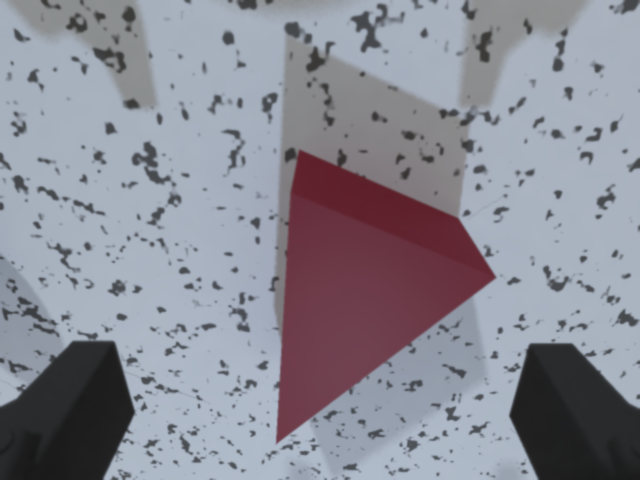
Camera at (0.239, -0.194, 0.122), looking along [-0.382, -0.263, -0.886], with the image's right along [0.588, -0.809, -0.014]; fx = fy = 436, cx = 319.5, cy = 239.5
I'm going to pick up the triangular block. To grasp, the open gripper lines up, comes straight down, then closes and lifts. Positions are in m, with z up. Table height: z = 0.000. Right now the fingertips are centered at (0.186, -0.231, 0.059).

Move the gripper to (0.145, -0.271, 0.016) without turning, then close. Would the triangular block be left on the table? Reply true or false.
false
